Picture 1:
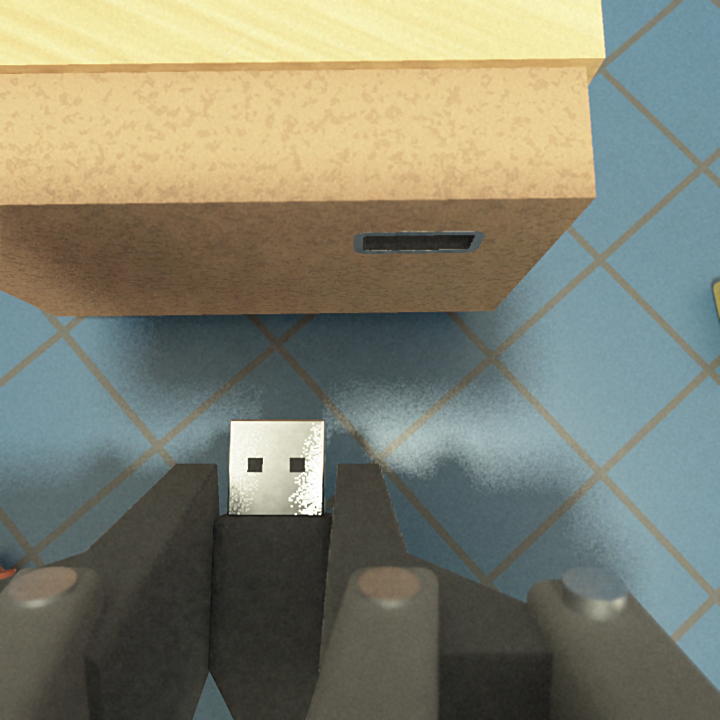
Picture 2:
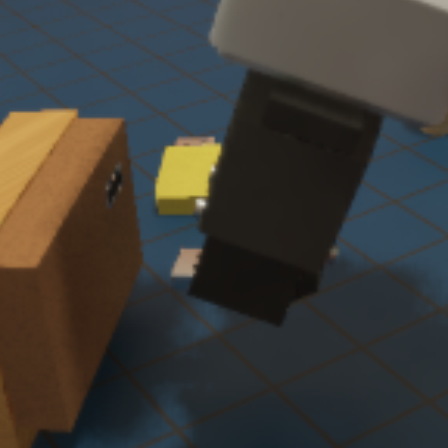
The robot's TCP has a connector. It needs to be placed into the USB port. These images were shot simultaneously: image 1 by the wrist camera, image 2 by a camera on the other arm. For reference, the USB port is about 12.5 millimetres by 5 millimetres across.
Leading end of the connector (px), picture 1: (279, 420)
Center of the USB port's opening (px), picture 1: (417, 242)
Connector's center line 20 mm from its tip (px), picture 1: (276, 580)
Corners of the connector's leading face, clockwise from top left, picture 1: (229, 419), (324, 419), (326, 421), (236, 421)
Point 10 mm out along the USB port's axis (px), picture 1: (420, 328)
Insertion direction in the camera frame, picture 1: [-0.01, -0.99, 0.16]
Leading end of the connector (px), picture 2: (177, 268)
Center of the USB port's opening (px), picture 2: (114, 185)
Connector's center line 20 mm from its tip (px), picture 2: (256, 271)
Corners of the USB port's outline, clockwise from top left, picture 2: (119, 165), (121, 182), (109, 205), (106, 188)
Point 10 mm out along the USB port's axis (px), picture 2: (151, 186)
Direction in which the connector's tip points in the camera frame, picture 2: [-0.99, -0.03, 0.17]
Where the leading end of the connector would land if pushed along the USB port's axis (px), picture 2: (103, 265)
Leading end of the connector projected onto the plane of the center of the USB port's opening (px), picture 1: (280, 278)

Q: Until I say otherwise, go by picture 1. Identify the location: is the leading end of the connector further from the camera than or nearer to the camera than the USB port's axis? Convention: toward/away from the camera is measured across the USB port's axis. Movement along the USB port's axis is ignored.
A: Further

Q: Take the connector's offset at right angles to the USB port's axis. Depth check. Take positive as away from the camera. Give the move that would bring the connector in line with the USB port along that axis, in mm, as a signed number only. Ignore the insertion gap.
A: -14

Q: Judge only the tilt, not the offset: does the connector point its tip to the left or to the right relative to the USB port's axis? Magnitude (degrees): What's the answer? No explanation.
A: 0.8° right

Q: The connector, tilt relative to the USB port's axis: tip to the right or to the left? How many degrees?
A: 0.8° right

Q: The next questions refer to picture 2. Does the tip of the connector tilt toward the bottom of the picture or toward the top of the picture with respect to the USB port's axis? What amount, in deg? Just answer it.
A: 0.5° up

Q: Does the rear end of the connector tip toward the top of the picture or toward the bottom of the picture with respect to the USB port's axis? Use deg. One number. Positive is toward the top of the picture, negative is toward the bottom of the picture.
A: -0.5

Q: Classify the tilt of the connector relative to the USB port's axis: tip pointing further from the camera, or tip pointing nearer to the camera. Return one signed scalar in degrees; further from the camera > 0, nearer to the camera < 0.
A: 0.6
